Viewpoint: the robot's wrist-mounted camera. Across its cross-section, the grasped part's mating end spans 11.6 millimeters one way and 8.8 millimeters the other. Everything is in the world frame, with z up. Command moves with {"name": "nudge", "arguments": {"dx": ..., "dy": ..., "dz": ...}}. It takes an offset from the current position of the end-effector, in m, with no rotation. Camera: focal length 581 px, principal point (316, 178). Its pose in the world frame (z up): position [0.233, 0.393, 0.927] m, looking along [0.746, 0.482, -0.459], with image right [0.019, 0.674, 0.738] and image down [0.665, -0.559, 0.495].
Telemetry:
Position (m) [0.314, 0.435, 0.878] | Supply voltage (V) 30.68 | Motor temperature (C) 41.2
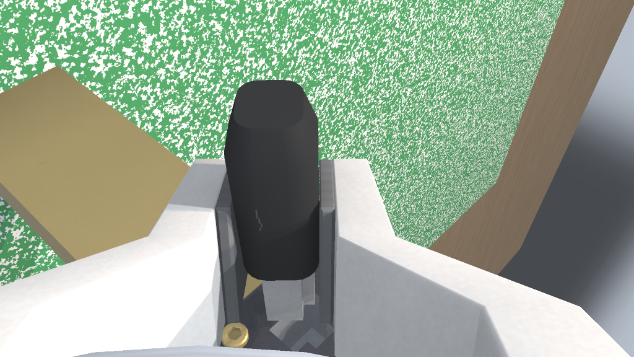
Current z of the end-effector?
0.878
